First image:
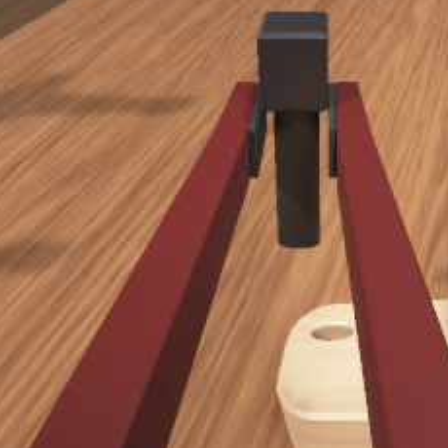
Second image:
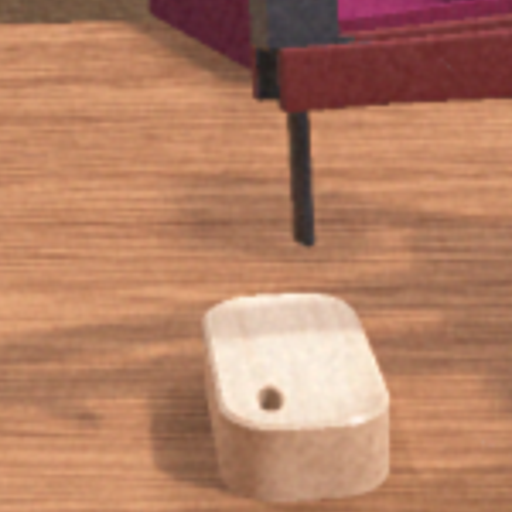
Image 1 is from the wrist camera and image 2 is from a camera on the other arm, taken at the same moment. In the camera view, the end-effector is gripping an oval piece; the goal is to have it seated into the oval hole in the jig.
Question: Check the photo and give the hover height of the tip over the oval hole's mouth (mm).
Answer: 34 mm
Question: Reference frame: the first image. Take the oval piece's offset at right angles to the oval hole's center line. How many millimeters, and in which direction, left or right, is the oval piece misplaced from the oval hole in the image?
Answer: 3 mm, left
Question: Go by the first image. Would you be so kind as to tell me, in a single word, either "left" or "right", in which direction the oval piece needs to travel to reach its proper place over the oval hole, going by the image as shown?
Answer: right
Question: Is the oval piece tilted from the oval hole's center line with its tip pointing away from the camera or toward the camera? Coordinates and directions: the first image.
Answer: Away
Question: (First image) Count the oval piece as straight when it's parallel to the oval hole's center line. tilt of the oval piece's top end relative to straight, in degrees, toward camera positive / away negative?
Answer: +3°
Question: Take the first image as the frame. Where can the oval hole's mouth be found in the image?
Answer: (332, 330)
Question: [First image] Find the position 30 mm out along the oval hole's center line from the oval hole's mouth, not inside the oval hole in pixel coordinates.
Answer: (309, 237)
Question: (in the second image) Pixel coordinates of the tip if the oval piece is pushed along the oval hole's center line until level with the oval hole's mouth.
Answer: (305, 396)
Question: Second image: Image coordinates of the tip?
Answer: (304, 242)
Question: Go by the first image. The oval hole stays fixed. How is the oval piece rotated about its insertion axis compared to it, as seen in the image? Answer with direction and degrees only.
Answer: counterclockwise 8 degrees
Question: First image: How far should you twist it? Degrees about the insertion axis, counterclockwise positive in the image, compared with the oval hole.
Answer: -8
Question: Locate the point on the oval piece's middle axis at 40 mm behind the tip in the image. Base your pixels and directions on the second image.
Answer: (294, 36)
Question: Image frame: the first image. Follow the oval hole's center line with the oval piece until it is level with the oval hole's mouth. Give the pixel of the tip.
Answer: (326, 354)
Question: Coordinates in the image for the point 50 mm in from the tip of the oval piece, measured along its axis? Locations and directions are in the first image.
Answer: (294, 44)
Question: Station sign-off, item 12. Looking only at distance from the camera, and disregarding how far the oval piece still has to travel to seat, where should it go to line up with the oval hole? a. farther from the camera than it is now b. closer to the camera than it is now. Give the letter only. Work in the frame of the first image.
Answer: a
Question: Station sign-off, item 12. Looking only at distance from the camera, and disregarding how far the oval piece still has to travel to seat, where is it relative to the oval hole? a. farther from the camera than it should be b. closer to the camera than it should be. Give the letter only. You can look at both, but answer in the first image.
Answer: b
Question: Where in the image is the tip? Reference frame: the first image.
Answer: (299, 244)
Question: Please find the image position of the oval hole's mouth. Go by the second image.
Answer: (269, 397)
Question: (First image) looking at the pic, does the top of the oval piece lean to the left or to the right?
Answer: right
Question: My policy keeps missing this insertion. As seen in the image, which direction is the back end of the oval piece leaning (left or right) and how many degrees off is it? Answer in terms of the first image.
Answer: Right, 10 degrees
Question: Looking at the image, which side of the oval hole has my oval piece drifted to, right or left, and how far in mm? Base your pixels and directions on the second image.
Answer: Right, 7 mm
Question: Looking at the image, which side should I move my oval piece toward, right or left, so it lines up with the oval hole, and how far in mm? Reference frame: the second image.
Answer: Left, 7 mm
